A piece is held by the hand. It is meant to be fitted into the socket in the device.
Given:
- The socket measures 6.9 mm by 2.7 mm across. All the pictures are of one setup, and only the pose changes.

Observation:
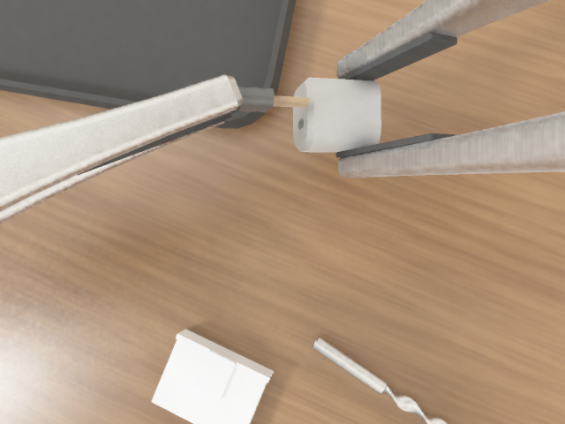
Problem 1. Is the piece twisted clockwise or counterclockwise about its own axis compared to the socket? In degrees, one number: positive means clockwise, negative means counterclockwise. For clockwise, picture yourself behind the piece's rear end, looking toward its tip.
0
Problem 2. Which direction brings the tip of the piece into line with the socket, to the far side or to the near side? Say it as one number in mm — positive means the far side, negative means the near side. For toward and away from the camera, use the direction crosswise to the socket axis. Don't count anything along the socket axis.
9.1
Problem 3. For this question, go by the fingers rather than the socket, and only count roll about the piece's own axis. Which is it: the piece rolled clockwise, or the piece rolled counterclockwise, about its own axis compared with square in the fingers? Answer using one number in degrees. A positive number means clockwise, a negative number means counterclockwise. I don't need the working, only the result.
0
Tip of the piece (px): (306, 102)

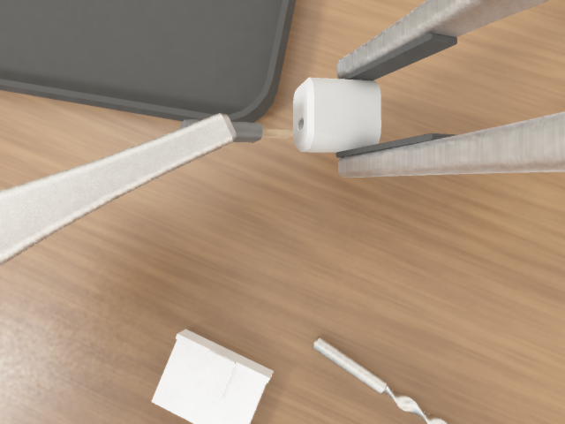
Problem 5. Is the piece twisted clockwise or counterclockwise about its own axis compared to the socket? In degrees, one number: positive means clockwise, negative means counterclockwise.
0
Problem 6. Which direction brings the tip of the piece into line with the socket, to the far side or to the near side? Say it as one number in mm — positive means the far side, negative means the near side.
-2.3
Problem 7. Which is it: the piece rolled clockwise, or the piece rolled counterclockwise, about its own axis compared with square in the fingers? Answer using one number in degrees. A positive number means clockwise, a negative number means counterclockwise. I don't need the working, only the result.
0
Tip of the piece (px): (289, 134)

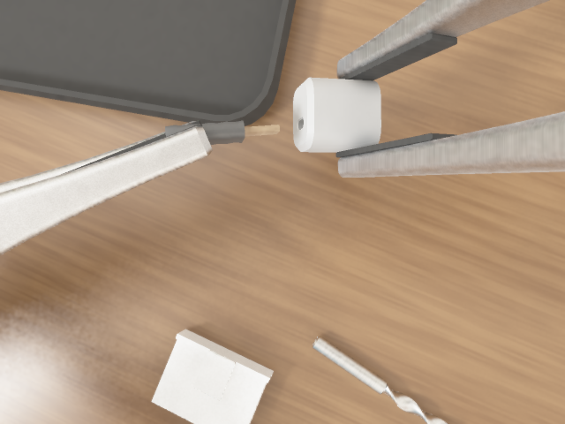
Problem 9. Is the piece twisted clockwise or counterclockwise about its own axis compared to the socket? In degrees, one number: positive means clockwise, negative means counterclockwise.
-3
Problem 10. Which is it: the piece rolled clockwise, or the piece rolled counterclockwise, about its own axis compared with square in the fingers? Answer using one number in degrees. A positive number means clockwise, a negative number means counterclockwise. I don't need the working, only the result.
-17
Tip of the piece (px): (278, 129)

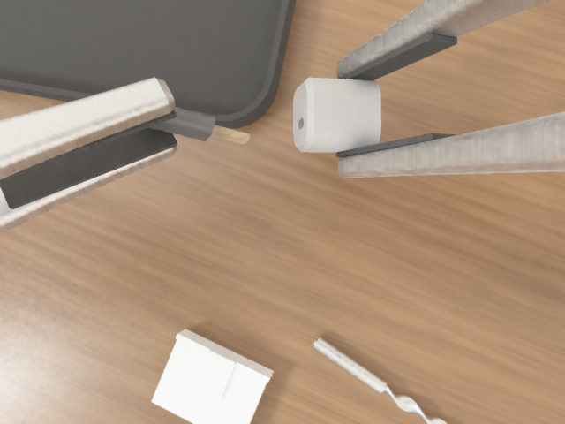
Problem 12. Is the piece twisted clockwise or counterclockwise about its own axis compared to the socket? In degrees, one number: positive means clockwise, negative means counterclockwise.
-7
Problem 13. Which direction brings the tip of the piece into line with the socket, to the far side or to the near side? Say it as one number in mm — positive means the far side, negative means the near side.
5.5
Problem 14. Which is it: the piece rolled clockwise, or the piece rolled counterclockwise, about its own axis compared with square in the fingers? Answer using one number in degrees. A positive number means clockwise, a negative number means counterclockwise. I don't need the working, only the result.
13
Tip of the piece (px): (246, 139)
